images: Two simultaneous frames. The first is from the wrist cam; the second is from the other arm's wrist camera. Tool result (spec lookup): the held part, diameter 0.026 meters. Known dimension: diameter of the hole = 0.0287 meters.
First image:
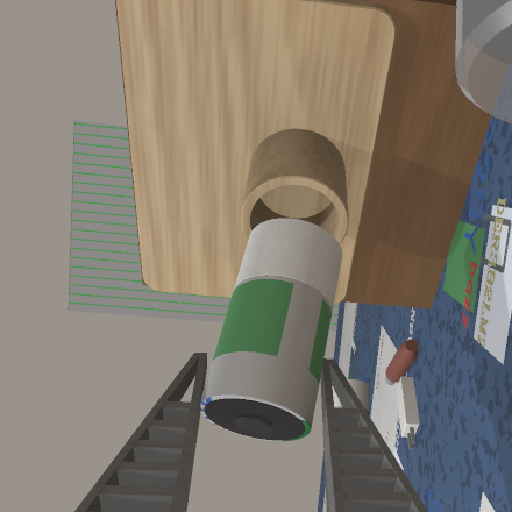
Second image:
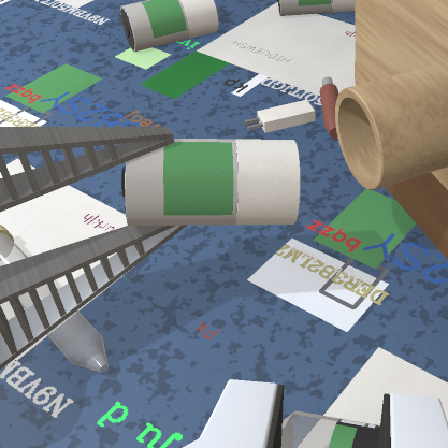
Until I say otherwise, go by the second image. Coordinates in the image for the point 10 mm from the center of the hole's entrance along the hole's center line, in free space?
(330, 147)
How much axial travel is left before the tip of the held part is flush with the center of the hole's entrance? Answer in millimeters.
27.4 mm
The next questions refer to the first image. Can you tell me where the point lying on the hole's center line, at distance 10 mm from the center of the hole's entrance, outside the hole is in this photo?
(293, 241)
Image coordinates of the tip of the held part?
(295, 247)
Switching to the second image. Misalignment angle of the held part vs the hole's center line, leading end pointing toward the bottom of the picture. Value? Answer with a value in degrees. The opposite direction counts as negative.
16
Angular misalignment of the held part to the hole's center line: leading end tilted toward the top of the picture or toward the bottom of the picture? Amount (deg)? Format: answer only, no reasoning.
Down, 16°
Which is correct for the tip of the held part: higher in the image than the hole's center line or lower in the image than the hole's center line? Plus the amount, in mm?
Lower, 7.2 mm
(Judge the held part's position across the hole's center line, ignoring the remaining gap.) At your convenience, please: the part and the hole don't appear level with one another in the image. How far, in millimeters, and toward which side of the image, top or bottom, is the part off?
Toward the bottom, 7.2 mm
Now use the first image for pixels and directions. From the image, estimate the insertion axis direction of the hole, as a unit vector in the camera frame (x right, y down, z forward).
[-0.01, -0.63, 0.77]
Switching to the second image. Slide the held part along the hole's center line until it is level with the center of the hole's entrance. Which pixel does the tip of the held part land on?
(373, 158)
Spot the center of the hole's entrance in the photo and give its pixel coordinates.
(357, 139)
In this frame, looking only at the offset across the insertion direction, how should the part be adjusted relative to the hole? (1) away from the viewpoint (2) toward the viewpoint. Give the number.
1
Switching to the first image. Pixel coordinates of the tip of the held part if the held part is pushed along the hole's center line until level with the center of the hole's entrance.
(298, 194)
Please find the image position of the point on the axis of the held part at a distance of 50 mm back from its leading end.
(254, 421)
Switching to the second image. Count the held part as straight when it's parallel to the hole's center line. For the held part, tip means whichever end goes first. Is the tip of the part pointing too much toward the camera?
Yes
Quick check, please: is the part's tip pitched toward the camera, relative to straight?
Yes
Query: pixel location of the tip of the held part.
(294, 182)
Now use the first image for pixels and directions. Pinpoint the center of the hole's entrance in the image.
(294, 223)
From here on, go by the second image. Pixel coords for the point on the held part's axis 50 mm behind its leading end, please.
(127, 181)
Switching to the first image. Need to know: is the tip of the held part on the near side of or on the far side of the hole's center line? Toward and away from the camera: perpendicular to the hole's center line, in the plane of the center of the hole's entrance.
Near side
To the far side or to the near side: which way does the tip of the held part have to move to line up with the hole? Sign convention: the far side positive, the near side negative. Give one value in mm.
11.0
